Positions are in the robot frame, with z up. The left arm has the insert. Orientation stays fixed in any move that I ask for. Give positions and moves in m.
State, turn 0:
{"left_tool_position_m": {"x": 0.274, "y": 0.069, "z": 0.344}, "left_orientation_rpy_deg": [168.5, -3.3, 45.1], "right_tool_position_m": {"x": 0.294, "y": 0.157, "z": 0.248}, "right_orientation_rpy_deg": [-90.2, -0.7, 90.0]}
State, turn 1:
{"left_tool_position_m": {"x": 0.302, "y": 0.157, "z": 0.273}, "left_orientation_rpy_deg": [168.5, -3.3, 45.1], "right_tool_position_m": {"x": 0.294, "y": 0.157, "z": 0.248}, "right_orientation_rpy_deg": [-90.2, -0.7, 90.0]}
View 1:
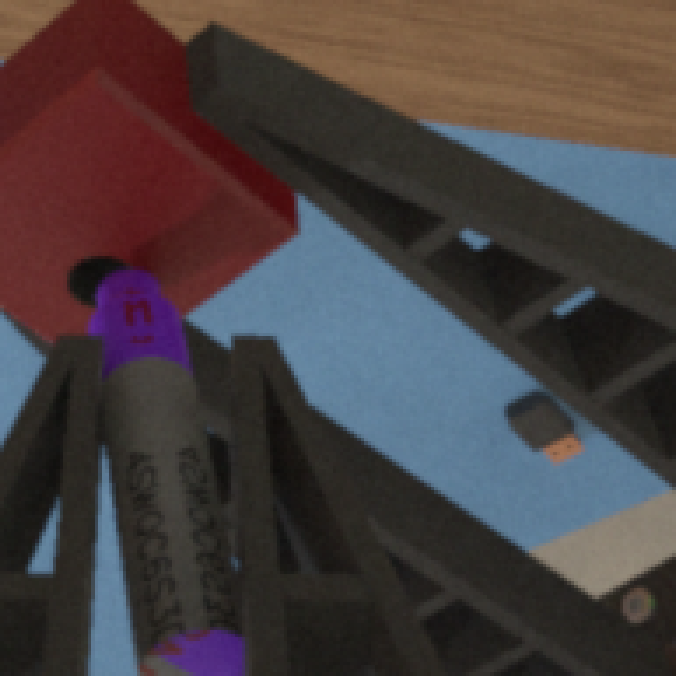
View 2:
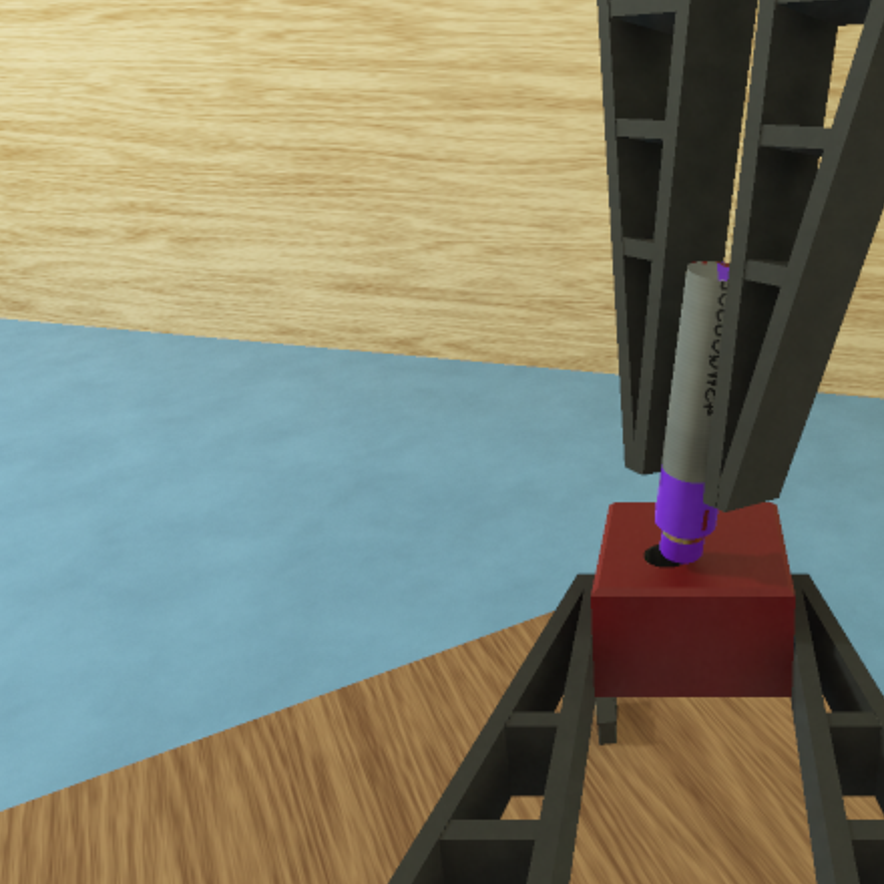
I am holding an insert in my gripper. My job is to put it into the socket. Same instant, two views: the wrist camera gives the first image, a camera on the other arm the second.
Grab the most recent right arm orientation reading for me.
[-90.2, -0.7, 90.0]
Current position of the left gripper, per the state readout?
{"x": 0.302, "y": 0.157, "z": 0.273}
